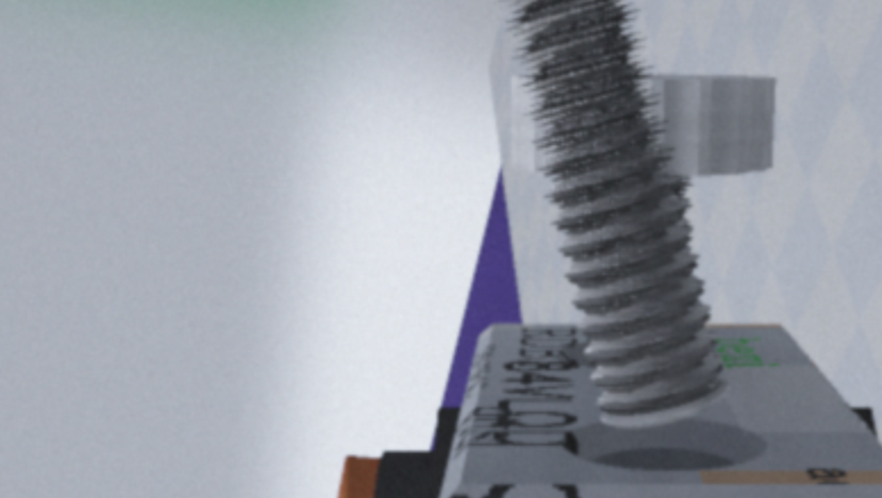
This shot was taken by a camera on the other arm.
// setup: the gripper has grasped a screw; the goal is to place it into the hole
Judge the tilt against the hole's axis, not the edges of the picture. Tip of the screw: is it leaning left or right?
Right.

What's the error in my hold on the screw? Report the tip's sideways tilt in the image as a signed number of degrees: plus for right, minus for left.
14°
